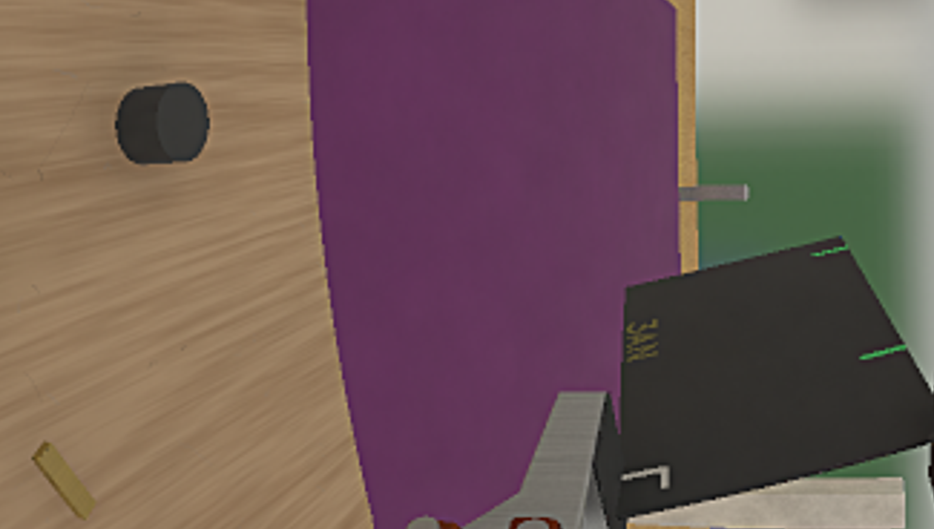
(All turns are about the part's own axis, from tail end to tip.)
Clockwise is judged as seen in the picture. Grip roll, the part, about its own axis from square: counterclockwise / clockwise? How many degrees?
counterclockwise, 9°

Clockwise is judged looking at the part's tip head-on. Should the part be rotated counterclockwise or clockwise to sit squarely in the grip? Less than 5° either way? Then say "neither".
counterclockwise
